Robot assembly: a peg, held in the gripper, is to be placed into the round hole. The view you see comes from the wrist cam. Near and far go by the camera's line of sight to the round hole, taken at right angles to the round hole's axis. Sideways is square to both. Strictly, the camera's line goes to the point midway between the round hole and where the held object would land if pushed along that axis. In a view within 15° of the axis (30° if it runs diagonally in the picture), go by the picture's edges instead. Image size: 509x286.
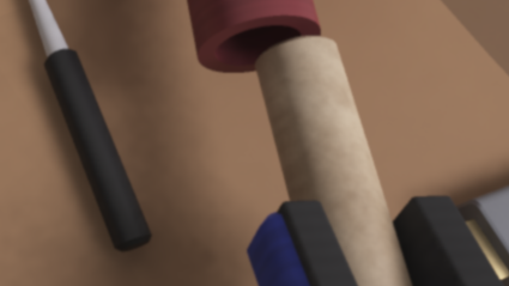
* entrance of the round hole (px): (257, 46)

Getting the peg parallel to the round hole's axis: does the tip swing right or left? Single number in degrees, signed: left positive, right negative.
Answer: -2

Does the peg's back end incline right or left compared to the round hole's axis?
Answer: right
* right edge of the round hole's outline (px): (301, 35)

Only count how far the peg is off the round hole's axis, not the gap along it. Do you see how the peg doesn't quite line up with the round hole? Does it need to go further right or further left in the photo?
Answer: It needs to go further left.

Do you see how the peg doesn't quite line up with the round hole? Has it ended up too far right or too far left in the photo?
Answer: It's ended up too far right.
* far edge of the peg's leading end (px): (296, 66)
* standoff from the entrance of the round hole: 1.9 mm
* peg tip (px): (293, 53)
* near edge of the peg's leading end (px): (291, 38)
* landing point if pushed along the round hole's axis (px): (291, 44)
